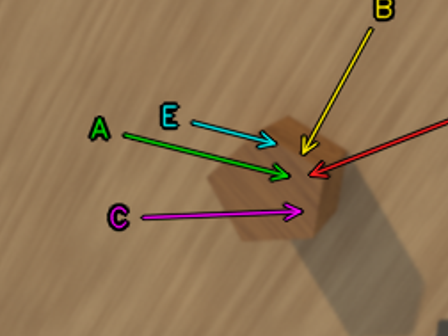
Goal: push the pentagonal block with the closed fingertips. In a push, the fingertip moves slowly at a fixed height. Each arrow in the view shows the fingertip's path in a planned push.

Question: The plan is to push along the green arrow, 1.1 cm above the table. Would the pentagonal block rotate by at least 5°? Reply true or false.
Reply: false
